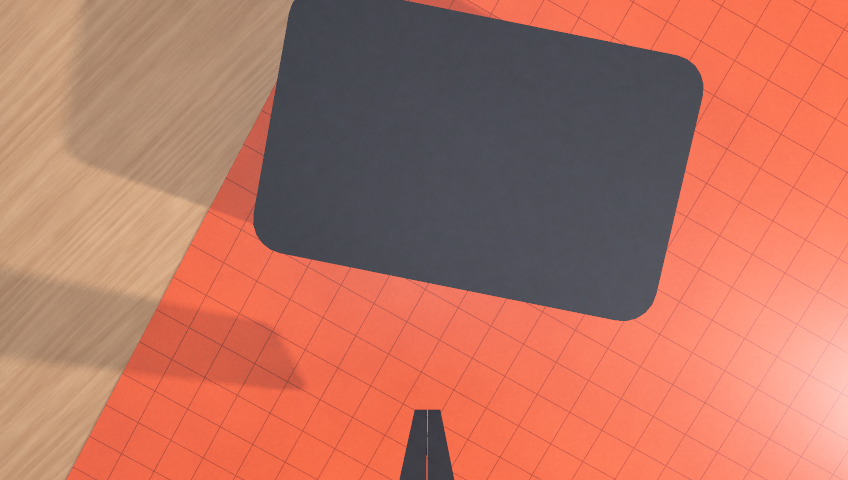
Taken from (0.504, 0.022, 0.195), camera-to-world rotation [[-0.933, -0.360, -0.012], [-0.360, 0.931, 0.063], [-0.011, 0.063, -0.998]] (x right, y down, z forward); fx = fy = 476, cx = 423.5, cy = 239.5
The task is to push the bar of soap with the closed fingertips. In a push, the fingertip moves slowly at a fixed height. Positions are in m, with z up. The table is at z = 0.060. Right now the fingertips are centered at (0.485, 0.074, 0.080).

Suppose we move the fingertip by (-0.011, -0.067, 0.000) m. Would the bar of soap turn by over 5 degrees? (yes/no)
yes

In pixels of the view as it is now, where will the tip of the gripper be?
(571, 198)

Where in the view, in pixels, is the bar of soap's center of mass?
(469, 162)

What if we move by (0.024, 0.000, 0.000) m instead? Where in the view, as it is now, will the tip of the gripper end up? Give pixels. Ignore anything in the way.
(336, 398)
